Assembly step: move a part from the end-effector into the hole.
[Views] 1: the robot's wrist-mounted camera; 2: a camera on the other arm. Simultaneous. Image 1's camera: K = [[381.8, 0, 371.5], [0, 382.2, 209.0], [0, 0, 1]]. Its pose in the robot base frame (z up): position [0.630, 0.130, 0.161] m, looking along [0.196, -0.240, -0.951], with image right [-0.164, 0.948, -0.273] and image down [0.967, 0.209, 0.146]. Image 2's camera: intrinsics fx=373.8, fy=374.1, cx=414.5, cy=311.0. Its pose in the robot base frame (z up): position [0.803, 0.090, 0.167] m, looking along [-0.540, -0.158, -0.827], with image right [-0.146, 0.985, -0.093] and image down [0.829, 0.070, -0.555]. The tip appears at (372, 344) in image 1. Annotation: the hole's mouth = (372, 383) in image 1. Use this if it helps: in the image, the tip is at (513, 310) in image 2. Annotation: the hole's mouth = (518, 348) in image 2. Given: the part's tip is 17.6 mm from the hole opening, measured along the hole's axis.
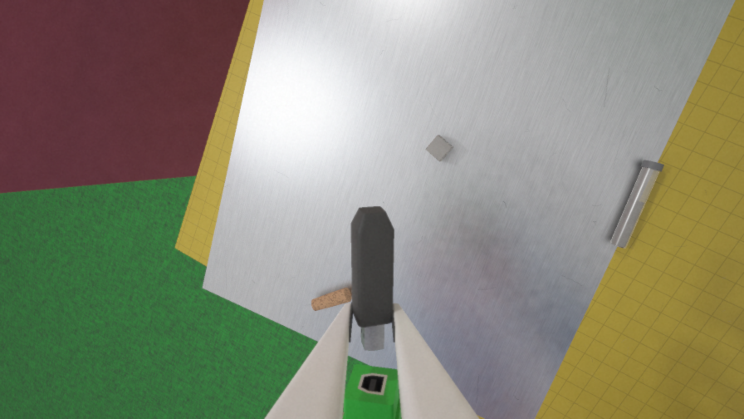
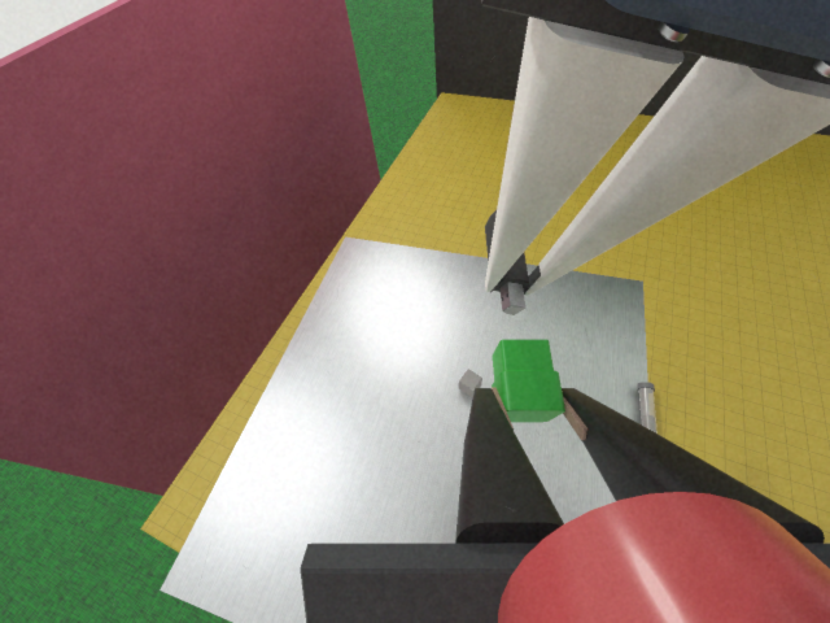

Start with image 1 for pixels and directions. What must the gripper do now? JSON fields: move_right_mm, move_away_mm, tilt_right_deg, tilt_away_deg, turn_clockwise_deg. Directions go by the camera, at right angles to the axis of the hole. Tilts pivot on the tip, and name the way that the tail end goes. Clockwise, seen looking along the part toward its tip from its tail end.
{"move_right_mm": 0.2, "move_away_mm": -0.2, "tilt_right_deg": 0, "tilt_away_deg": 0, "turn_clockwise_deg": 26}
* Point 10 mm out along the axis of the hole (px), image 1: (372, 361)
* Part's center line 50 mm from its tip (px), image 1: (372, 220)
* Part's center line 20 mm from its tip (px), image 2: (508, 271)
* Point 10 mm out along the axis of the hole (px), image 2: (516, 326)
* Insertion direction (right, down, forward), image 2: [0.00, 0.89, -0.45]
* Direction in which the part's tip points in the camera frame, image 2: [0.00, 0.89, -0.45]
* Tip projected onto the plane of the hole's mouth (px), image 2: (518, 348)
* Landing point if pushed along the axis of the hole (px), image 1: (372, 382)
